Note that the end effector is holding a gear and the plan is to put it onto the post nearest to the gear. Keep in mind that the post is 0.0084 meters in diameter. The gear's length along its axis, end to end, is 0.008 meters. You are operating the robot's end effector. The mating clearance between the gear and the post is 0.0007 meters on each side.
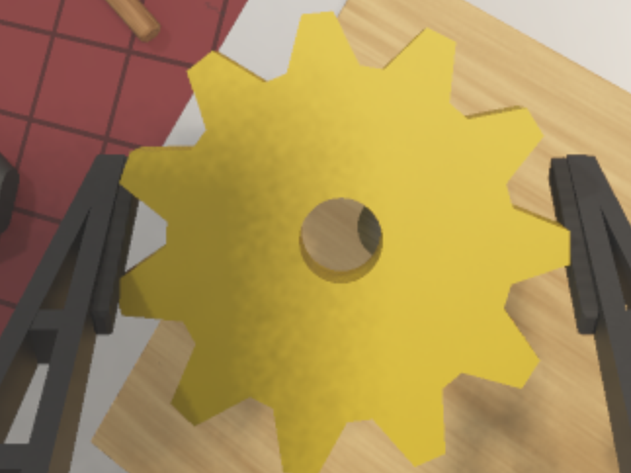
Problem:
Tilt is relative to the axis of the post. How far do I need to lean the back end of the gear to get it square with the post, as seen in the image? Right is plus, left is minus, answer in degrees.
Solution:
-16°
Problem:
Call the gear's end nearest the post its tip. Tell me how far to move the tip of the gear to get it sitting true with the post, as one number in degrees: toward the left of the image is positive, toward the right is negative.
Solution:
-16°
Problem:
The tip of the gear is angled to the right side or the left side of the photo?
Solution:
It is angled to the left side.
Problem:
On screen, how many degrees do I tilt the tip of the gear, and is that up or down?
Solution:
6°, down
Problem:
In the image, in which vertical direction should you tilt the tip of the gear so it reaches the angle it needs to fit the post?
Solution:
Down
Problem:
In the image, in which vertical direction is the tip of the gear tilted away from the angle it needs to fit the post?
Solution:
Up
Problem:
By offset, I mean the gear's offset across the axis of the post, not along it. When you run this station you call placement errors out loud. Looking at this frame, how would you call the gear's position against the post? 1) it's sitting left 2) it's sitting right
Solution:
1
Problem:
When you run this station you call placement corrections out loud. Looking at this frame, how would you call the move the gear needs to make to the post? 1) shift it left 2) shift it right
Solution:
2
